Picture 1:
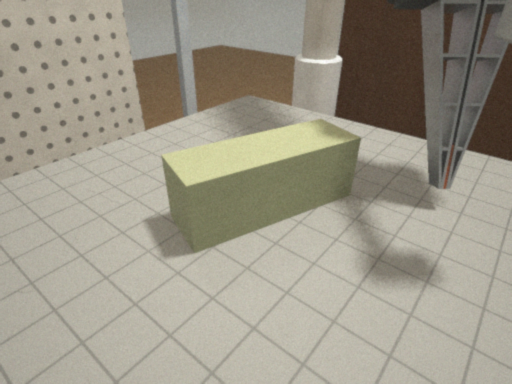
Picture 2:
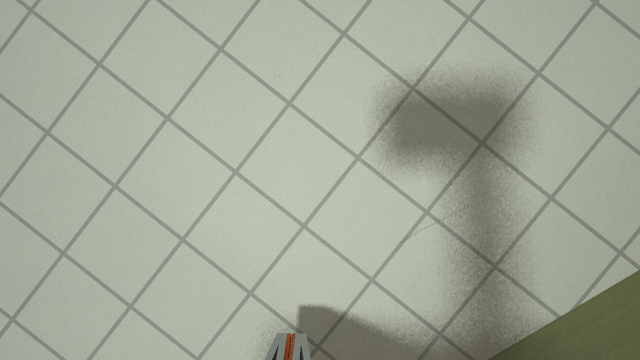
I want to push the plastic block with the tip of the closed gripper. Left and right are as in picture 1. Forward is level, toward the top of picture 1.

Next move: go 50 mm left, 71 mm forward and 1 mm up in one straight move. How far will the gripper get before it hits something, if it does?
All the way
